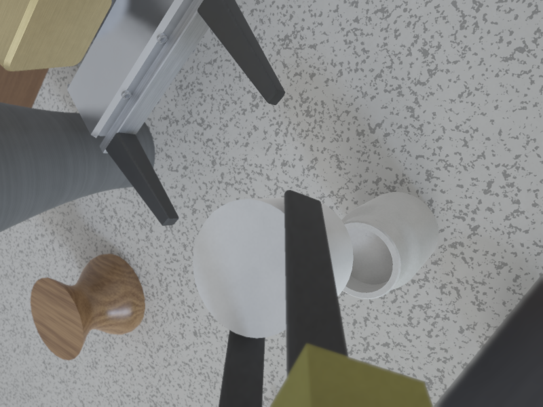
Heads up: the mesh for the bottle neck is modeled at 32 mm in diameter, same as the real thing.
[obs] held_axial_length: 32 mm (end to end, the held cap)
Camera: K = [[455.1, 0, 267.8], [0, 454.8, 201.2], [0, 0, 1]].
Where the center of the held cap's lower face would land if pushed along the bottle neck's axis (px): [343, 226]
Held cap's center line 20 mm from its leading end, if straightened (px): [265, 272]
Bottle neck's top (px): [359, 260]
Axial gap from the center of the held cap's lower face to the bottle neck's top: 36.4 mm
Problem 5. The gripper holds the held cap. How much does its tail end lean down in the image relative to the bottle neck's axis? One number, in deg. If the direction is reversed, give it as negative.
-10
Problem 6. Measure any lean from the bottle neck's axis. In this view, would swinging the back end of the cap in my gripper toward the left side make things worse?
No
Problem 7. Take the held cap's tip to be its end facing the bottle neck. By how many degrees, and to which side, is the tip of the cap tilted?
3° to the left
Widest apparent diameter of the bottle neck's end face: 80 px
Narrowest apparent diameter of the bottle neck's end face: 69 px
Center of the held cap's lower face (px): [299, 252]
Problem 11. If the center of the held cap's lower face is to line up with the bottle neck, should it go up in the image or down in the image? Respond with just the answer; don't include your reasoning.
Down
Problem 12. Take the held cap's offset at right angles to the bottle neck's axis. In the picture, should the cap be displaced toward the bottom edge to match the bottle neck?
Yes
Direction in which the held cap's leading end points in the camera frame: [0.49, -0.03, 0.87]
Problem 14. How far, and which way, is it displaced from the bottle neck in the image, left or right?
7.2 mm left
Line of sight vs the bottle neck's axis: 28 degrees
